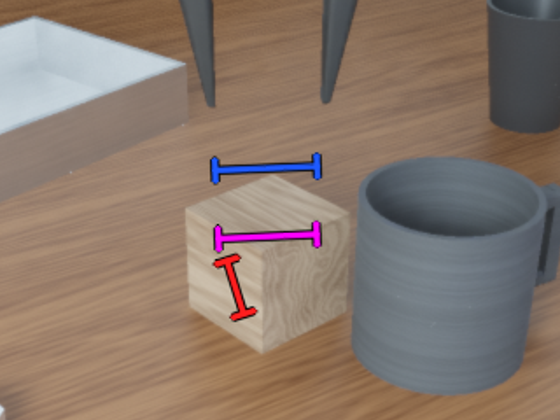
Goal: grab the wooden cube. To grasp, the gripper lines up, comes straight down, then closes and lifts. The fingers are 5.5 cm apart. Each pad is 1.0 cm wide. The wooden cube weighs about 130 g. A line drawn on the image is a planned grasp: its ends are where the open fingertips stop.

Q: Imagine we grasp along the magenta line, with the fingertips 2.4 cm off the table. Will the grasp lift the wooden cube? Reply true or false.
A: false
